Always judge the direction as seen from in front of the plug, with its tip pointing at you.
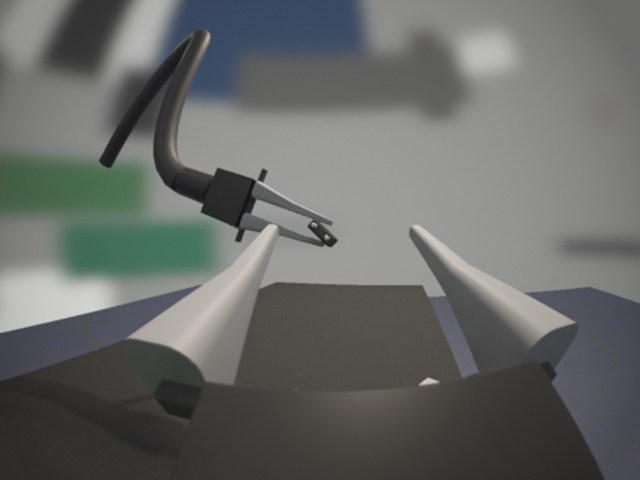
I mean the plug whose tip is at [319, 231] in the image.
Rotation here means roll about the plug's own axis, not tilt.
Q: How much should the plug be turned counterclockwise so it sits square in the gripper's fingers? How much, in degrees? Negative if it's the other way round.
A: 23
